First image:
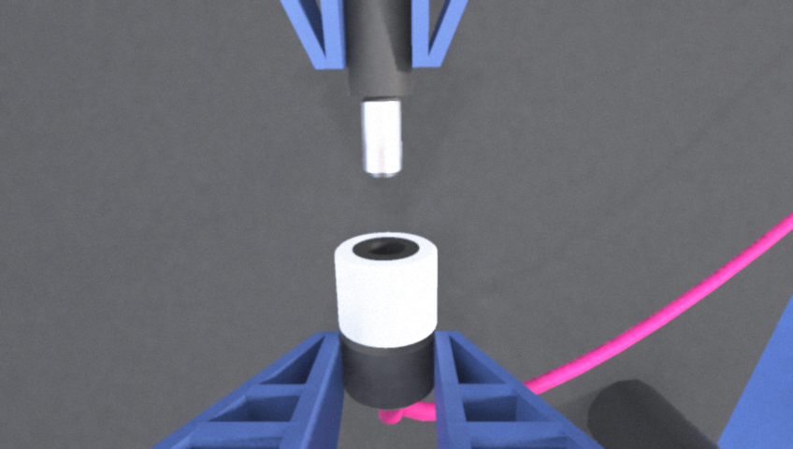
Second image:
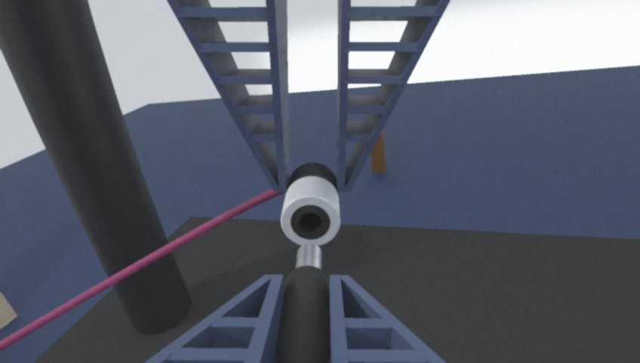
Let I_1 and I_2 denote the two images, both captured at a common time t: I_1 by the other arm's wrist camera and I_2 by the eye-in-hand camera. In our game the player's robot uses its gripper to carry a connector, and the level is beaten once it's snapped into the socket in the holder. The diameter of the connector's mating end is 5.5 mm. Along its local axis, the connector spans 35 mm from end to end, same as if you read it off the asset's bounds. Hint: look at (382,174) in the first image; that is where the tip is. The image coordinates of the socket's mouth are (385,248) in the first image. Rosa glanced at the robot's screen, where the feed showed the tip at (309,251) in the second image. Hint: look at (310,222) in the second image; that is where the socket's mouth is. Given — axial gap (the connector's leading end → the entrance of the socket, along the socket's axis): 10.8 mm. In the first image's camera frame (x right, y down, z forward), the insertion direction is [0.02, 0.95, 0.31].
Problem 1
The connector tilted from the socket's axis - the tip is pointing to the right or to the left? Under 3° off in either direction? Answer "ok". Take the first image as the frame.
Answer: ok
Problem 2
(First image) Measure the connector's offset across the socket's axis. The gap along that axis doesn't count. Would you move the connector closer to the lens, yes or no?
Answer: Yes
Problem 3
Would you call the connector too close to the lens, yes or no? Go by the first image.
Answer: No
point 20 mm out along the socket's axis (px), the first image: (382,109)
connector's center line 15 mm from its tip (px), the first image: (379,64)
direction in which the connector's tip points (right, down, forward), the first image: [0.02, 0.95, 0.31]
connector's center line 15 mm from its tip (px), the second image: (306,297)
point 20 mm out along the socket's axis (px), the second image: (306,272)
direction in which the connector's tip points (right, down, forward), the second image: [0.01, -0.40, 0.92]
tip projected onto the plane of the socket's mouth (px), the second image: (311,227)
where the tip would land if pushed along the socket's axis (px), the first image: (384,245)
